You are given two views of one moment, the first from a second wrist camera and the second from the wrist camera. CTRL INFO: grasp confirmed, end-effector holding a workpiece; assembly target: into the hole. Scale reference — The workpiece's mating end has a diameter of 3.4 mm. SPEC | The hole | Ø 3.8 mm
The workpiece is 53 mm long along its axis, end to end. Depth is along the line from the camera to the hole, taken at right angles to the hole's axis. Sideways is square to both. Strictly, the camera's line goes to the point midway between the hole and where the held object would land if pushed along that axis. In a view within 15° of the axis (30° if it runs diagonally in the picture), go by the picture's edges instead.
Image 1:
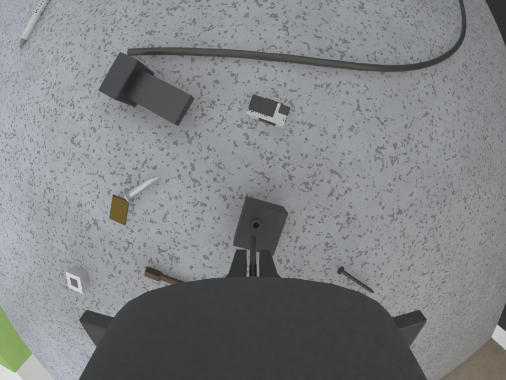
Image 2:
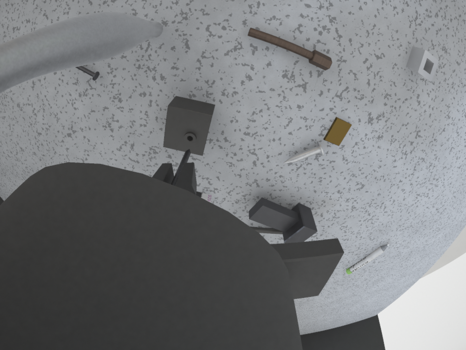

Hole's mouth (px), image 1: (256, 225)
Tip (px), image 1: (253, 234)
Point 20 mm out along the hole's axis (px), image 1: (257, 236)
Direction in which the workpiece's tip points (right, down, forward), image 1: [0.00, -0.30, 0.96]
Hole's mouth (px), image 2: (189, 138)
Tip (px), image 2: (189, 149)
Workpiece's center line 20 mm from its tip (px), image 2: (182, 165)
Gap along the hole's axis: 14.5 mm
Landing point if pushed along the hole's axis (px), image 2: (193, 137)
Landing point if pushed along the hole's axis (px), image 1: (252, 226)
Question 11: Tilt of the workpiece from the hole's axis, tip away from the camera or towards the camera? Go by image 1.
Towards
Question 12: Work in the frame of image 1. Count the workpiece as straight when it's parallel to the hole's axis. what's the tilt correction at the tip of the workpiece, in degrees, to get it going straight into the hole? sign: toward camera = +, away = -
-8°
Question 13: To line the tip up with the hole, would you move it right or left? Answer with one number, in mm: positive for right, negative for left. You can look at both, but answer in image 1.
2.6
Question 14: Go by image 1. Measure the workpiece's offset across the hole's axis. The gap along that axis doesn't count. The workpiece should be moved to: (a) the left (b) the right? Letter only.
b
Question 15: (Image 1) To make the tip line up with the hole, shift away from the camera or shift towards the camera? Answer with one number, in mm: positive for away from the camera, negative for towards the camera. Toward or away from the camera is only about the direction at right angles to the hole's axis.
-0.5
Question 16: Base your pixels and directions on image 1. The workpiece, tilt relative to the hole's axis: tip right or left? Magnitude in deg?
2° right
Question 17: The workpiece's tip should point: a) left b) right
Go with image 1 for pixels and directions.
a
